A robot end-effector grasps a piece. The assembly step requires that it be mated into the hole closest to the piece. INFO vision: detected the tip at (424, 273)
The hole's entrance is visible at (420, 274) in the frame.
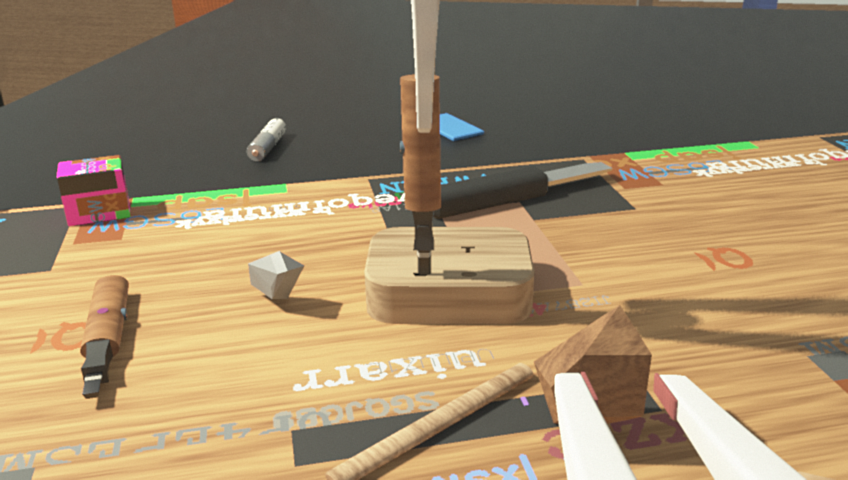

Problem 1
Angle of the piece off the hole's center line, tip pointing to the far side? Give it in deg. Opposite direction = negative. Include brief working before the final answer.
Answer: If it were straight, the piece would be seen about 61° from end-on
It's seen about 63° from end-on
Its back end leans 63 - 61 = 2° to the far side, so its tip points to the near side
Final answer: -2
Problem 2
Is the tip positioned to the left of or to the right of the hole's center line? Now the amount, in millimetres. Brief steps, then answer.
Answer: Tip at (424, 273), hole at (420, 274)
Gap along the axis ≈ 0.2 mm
Pushed straight in, it lands at (424, 274)
Its miss has a component of 3.8 px right
Scale that way ≈ 2.75 px/mm
Offset = 3.8 / 2.75 = 1.4 mm
Final answer: Right, 1.4 mm
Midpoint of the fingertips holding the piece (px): (425, 122)
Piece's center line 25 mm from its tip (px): (423, 210)
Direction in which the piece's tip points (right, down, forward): [0.02, 0.91, 0.41]
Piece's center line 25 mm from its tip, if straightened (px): (423, 211)
